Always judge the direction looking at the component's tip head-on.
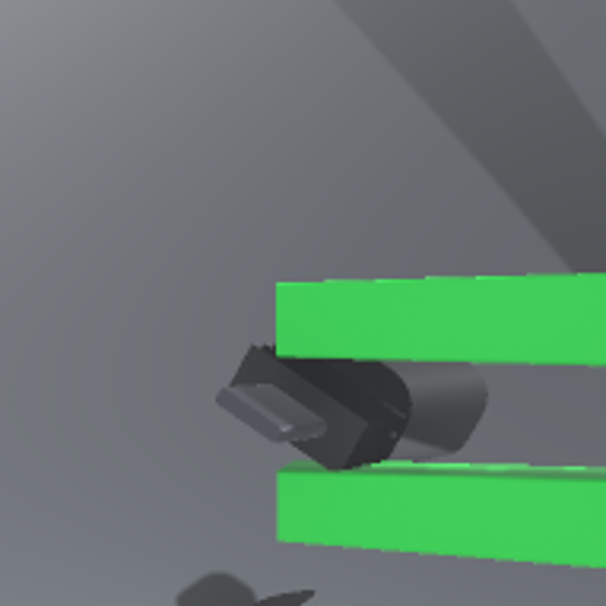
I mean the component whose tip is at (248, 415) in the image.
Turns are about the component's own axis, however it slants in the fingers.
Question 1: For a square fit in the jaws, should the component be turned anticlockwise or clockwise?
anticlockwise
